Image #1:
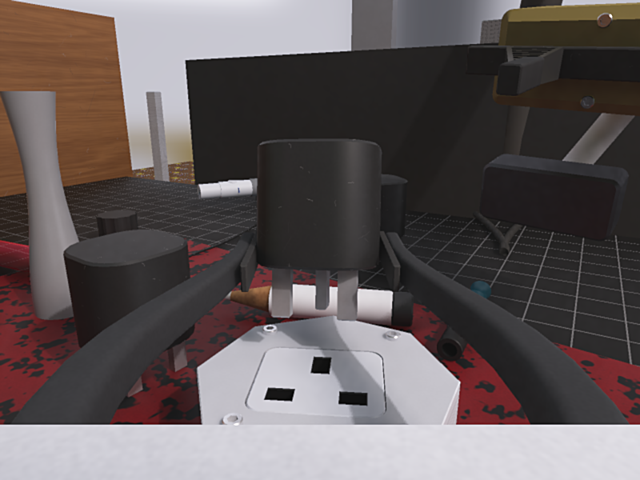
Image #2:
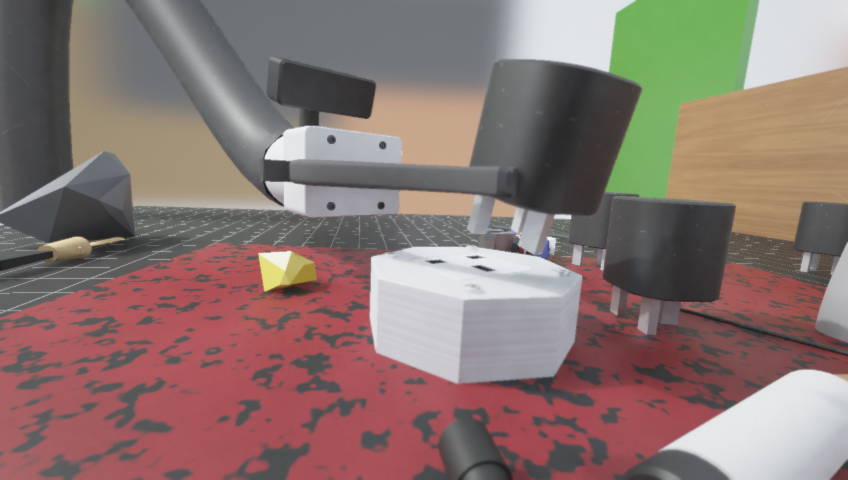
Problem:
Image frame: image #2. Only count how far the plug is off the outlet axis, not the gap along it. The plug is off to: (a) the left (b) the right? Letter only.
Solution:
b
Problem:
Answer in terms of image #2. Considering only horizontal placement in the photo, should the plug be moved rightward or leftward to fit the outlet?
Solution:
It should be moved leftward.
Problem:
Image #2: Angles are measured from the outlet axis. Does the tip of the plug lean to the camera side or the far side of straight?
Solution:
It leans to the far side, by 9°.
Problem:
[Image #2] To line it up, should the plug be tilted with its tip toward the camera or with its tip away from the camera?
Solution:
Tilt it 9° with its tip toward the camera.
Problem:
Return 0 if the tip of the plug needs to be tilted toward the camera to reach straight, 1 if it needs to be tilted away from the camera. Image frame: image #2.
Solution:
0
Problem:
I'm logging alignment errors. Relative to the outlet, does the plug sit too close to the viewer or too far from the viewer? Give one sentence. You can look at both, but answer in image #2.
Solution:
It sits too close to the viewer.
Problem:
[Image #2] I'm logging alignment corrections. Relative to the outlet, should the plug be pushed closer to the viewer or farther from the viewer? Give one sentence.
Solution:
It should be pushed farther from the viewer.
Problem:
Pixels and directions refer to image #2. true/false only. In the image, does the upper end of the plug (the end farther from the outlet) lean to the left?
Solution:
false
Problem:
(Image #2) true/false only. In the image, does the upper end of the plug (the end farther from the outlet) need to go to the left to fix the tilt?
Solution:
true
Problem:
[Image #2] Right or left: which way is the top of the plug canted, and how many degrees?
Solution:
Right, 10 degrees
